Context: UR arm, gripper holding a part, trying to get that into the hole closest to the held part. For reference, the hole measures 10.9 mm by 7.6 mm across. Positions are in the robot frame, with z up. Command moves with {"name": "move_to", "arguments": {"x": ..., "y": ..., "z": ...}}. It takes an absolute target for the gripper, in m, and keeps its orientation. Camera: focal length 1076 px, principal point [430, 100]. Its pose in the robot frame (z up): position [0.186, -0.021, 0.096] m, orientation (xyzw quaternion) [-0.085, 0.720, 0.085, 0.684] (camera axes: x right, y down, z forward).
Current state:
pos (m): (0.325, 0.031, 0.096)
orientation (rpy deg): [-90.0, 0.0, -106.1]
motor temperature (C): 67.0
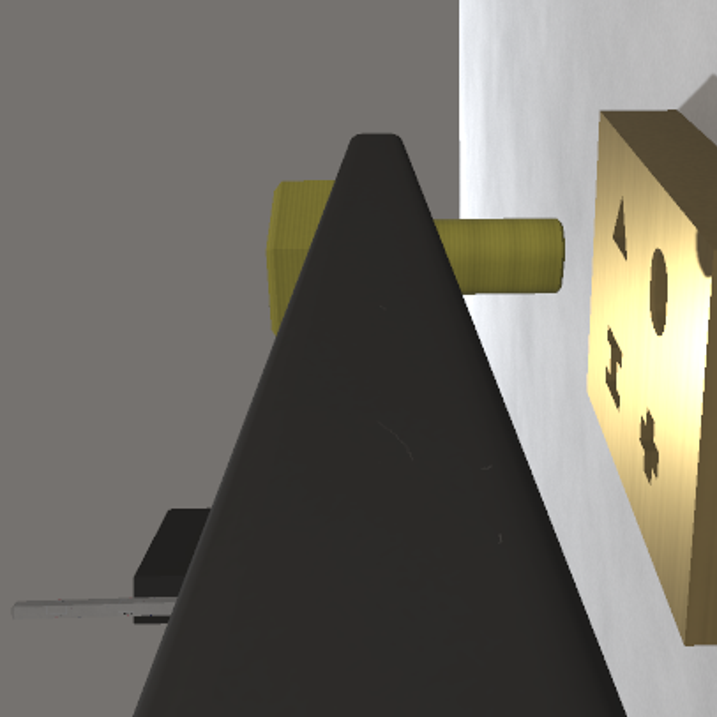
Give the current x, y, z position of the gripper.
(0.325, 0.031, 0.096)
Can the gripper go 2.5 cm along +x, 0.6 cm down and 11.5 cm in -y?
{"name": "move_to", "arguments": {"x": 0.350, "y": -0.084, "z": 0.090}}
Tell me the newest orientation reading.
[-90.0, 0.0, -106.1]
